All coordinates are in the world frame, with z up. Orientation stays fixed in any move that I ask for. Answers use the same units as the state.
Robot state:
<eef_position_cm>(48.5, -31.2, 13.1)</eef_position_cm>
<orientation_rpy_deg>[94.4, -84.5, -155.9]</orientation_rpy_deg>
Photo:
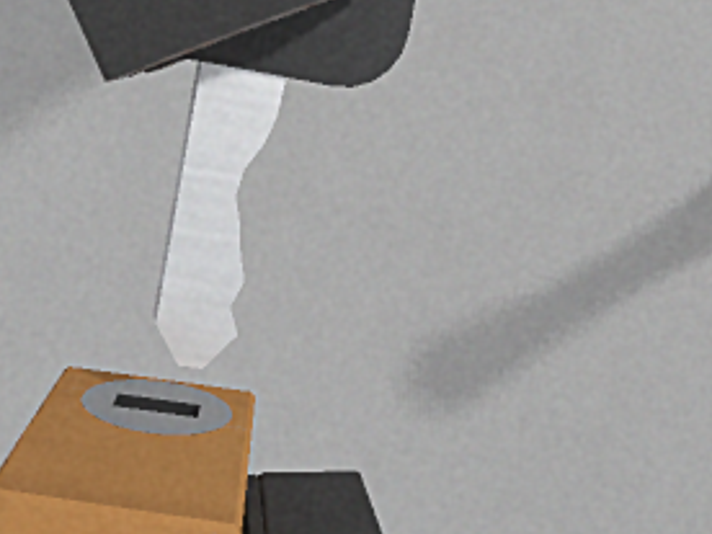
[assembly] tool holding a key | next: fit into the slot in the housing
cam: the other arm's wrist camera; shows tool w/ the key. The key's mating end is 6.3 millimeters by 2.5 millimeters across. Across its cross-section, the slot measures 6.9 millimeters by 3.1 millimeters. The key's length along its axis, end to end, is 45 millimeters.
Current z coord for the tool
13.1 cm
